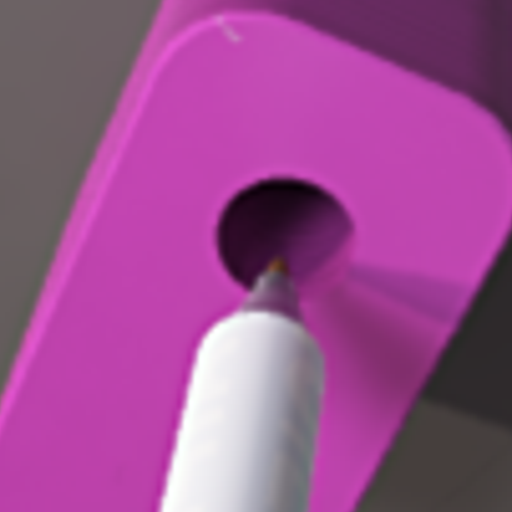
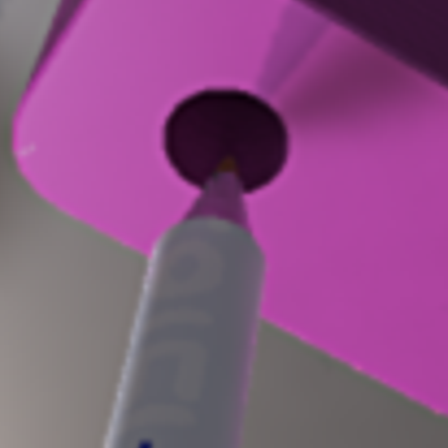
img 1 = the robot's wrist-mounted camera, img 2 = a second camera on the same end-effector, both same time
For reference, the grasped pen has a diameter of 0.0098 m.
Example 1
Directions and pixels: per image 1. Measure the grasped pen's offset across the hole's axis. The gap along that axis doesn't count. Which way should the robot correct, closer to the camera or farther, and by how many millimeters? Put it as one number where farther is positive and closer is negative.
-0.7 mm
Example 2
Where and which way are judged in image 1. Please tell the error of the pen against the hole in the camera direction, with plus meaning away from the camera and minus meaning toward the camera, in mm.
+0.7 mm
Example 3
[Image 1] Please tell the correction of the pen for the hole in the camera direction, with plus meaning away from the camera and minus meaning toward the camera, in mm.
-0.7 mm
